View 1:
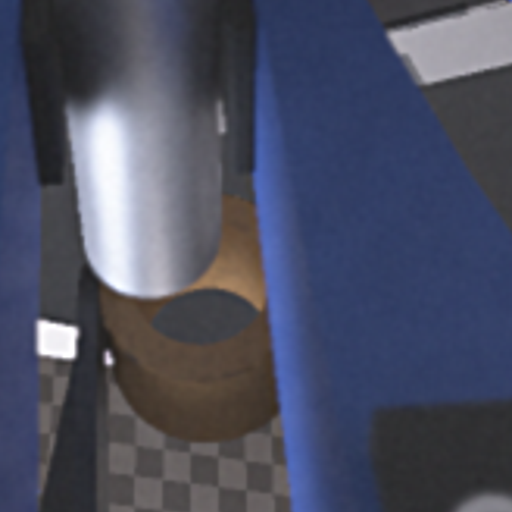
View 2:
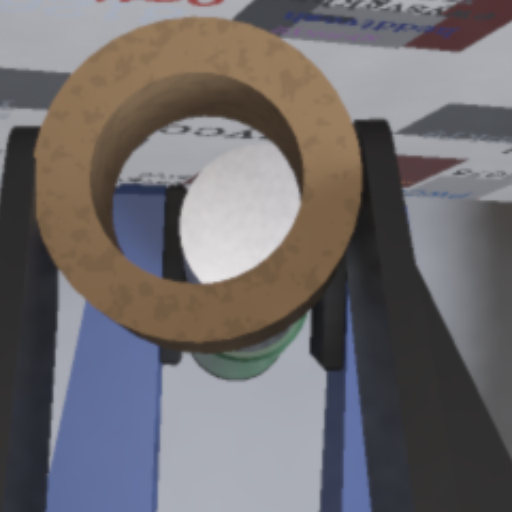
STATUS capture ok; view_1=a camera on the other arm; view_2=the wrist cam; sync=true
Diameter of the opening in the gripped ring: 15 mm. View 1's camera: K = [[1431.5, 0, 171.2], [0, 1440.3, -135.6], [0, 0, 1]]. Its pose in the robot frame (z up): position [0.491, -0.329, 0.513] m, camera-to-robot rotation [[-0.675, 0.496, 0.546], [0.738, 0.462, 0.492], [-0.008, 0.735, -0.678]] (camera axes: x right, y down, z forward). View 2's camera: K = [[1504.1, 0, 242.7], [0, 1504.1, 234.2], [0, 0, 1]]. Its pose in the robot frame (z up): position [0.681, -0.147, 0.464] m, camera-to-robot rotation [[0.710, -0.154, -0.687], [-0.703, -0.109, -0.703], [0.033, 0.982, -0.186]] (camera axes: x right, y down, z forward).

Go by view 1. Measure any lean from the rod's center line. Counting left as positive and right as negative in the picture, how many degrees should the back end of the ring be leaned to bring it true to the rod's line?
2.6°
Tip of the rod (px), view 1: [152, 234]
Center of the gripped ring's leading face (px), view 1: [200, 280]
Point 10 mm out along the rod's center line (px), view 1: [156, 283]
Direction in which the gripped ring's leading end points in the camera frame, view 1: [-0.07, -0.71, -0.70]
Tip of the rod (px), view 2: [263, 226]
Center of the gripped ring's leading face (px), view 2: [206, 209]
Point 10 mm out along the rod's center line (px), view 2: [268, 209]
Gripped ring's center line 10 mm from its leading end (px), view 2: [200, 188]
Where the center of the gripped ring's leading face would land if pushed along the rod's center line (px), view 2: [206, 226]
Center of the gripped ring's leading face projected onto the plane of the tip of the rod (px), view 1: [199, 232]
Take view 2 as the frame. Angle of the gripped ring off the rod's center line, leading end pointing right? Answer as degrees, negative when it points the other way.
+2.6
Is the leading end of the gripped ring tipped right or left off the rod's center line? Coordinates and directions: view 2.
Right
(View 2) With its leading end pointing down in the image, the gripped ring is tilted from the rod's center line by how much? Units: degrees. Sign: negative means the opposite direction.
+0.1
